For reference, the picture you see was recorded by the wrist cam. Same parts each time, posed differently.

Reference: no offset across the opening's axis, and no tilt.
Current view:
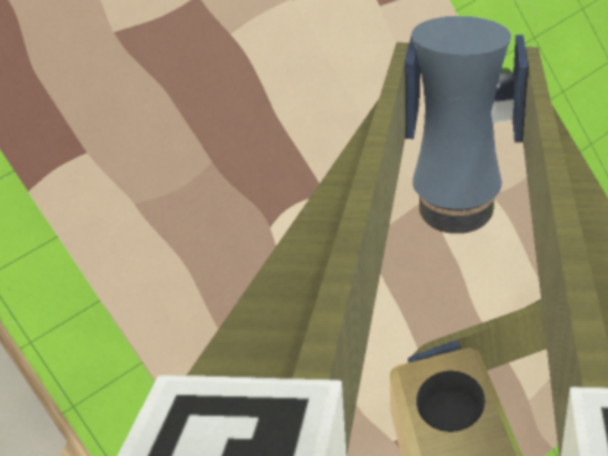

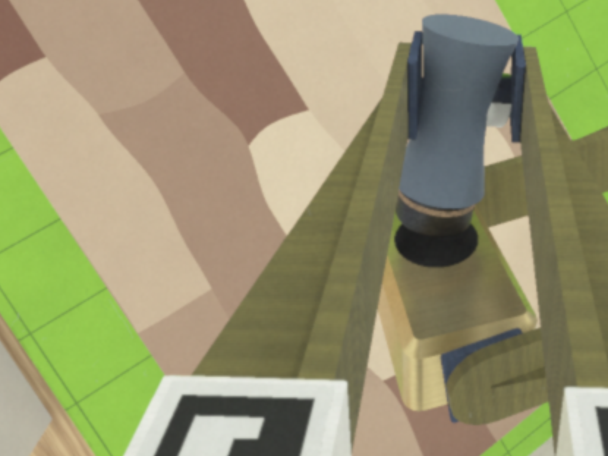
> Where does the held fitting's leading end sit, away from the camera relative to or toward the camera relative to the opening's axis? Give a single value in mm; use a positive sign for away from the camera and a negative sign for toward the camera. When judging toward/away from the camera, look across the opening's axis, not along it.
+3.3

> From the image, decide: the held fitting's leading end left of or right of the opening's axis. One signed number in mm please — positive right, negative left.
-0.9

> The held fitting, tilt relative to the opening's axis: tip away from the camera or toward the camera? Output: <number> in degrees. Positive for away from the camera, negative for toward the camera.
-7

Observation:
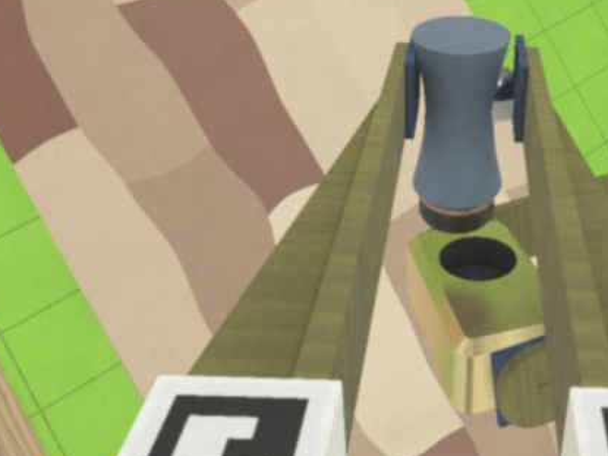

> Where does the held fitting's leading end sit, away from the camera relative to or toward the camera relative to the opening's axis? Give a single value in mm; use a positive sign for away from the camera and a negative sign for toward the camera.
-0.9

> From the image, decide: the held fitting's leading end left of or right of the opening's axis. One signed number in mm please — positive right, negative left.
-5.4

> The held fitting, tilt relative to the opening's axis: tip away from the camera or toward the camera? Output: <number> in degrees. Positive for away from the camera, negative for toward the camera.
+9

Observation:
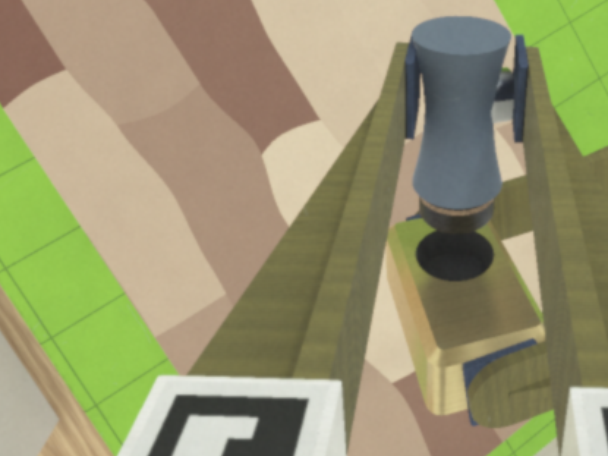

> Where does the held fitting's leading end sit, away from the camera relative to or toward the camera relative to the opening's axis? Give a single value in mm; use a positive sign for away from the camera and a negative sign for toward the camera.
+0.6

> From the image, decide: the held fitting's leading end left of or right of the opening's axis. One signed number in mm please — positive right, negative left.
0.0

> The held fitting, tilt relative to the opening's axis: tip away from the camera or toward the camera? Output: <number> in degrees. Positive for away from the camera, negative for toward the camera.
0

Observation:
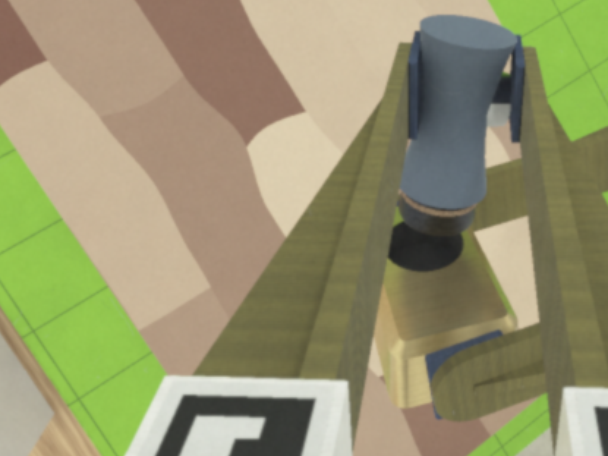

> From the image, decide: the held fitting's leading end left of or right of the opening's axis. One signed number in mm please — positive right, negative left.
+2.8

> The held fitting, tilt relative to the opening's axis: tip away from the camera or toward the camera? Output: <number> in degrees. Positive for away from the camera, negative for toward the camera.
-5

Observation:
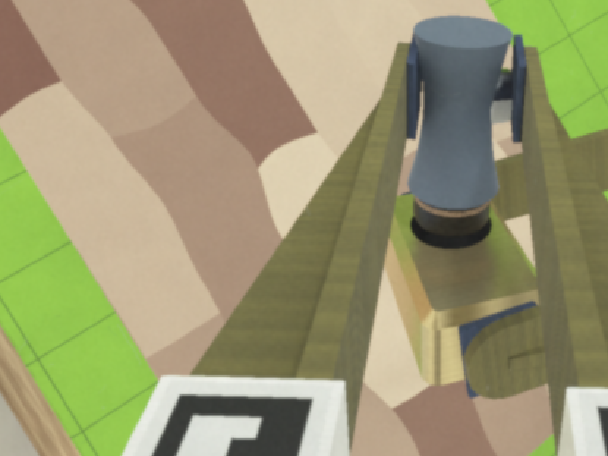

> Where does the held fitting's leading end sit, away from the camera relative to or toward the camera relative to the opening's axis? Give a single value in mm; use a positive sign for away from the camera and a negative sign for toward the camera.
+0.1

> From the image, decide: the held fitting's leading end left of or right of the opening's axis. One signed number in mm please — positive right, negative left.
0.0

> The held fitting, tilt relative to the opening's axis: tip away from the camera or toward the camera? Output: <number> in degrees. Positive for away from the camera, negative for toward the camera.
0

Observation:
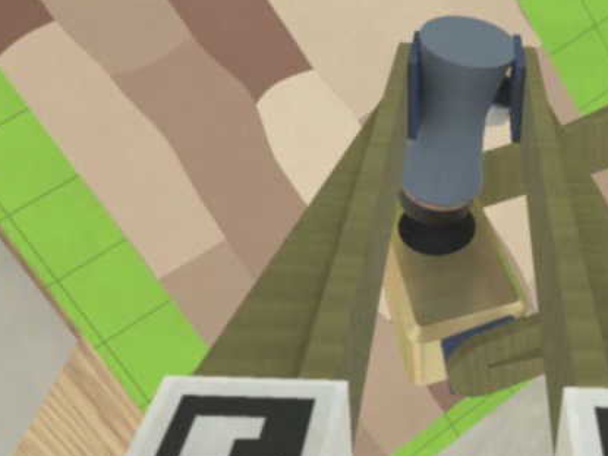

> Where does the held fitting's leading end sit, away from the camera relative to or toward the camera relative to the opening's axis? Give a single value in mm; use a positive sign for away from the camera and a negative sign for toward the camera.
+1.5

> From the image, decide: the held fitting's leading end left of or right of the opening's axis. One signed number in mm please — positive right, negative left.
-0.7

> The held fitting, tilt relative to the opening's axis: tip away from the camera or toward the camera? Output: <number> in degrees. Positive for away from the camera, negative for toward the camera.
+1

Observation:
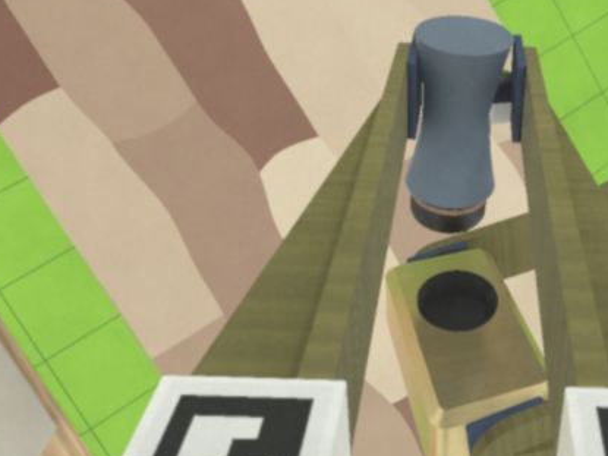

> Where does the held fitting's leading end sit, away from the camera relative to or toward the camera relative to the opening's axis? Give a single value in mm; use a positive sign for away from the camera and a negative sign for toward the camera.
+9.8

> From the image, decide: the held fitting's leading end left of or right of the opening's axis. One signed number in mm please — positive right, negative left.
-2.9

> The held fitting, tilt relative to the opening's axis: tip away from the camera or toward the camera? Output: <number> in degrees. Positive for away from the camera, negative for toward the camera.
0
